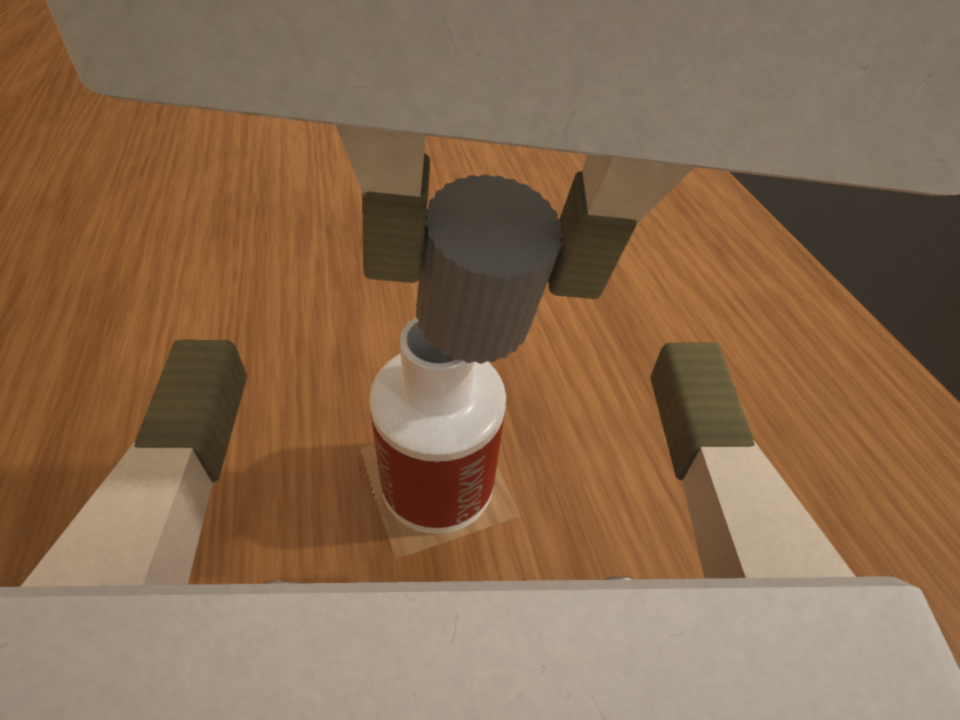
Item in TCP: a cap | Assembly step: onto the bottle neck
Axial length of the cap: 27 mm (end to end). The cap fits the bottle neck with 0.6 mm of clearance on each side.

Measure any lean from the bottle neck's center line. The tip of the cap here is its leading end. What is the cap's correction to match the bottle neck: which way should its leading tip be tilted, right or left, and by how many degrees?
Right, 5 degrees
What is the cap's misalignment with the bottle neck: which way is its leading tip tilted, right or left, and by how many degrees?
Left, 5 degrees
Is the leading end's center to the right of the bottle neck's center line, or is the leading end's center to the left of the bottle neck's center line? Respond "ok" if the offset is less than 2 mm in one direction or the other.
right
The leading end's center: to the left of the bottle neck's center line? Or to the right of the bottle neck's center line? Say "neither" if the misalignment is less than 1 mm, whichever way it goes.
right
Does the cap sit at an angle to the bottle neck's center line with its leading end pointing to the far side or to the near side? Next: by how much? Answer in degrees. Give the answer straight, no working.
7 degrees to the far side
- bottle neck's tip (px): (438, 338)
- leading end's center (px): (473, 314)
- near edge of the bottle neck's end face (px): (436, 369)
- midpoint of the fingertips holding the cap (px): (484, 268)
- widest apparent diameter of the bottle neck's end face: 77 px
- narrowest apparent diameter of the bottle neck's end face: 58 px
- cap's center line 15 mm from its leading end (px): (484, 267)
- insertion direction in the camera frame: [-0.05, 0.63, 0.77]
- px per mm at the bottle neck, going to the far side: 3.4
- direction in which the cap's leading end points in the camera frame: [-0.15, 0.52, 0.84]
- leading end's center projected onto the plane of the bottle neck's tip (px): (471, 340)
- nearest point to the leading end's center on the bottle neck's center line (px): (438, 312)
